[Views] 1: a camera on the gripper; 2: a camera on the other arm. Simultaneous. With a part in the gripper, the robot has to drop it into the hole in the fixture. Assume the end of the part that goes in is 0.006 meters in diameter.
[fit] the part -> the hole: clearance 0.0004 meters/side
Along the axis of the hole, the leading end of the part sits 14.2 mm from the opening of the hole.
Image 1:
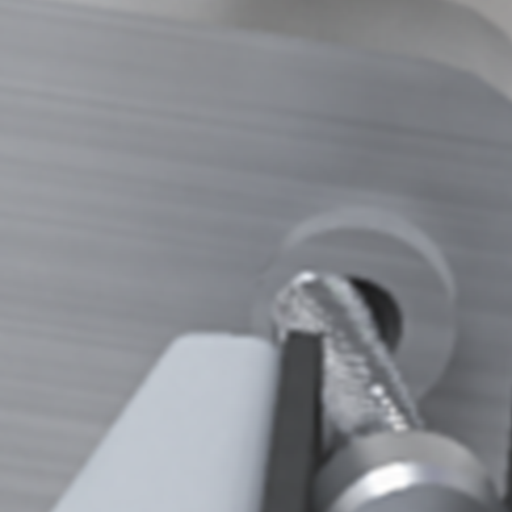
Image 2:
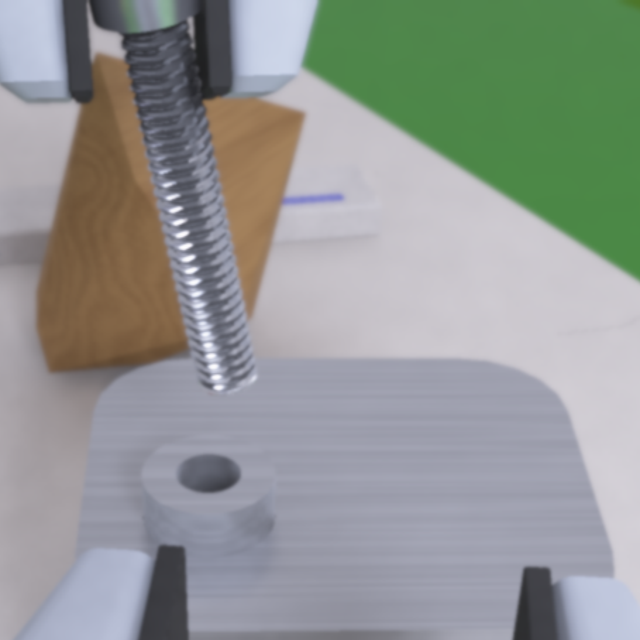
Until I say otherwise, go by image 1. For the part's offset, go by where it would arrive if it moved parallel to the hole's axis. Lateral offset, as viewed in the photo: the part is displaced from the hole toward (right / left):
Left
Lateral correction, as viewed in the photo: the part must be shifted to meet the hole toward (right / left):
Right
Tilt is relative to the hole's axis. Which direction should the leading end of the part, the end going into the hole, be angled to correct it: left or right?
right
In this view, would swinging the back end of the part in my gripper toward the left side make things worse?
No
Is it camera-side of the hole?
Yes.
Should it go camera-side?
No.
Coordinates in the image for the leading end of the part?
(317, 316)
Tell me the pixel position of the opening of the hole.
(353, 325)
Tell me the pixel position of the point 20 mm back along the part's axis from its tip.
(357, 417)
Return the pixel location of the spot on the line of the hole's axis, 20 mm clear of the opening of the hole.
(337, 415)
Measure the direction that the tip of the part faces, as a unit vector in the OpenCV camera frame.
[-0.13, -0.27, 0.95]
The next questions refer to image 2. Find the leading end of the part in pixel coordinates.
(228, 379)
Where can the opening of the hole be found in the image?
(208, 473)
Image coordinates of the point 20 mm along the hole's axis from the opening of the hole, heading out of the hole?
(204, 303)
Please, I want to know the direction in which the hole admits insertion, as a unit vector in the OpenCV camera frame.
[-0.03, 0.78, 0.63]
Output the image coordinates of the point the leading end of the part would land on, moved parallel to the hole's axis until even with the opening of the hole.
(229, 497)
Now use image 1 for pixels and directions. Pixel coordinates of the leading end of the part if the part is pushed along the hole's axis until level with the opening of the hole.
(330, 261)
